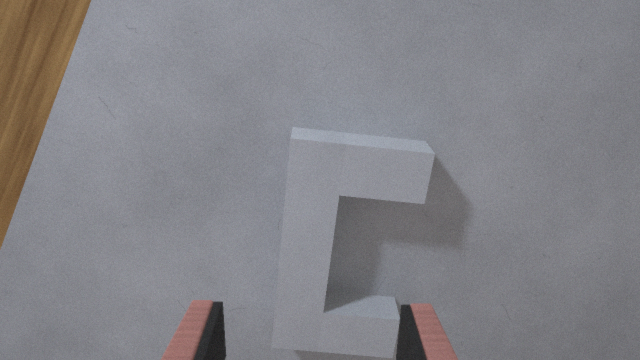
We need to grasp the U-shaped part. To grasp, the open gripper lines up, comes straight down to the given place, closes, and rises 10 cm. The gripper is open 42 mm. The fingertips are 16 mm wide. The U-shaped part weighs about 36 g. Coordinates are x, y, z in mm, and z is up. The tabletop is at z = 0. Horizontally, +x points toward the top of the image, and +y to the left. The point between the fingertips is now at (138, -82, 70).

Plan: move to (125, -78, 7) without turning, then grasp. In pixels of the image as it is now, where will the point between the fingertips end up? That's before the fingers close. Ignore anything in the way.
(302, 249)

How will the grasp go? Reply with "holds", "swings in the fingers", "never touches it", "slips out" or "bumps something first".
holds

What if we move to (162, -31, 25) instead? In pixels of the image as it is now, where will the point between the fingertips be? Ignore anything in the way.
(151, 172)

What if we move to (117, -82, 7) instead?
(314, 266)

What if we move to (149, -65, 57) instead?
(246, 261)

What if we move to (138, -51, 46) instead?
(206, 275)
